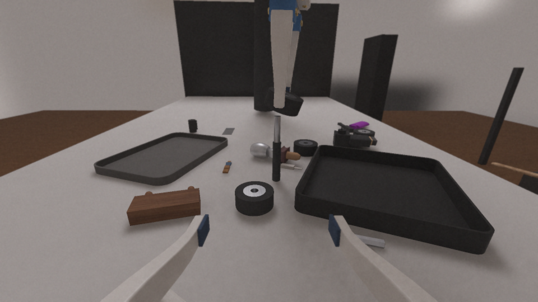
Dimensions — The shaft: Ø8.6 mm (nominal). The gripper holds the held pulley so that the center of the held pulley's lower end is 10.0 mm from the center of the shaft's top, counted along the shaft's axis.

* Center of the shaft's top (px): (277, 116)
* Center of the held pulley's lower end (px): (280, 108)
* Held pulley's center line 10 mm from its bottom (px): (283, 101)
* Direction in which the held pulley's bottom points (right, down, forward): [-0.33, 0.84, 0.43]
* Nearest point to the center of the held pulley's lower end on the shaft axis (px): (277, 108)
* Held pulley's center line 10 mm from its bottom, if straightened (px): (281, 100)
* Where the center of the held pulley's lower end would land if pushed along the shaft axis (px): (280, 117)
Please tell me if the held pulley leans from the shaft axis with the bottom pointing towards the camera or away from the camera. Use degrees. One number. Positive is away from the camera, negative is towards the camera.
+5
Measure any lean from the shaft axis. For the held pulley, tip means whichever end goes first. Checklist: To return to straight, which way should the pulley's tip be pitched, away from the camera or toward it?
The tip should be pitched 5° toward the camera.
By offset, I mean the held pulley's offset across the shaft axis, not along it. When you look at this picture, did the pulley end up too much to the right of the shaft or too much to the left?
right
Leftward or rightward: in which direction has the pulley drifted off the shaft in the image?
Rightward
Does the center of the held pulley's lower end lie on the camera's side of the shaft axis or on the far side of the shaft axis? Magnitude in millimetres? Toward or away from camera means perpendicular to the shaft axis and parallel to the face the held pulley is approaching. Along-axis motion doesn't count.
Can't tell exactly from this view: somewhere between 20.0 mm to the camera's side and 5.0 mm to the far side. I'd look again from closer, or from another side.
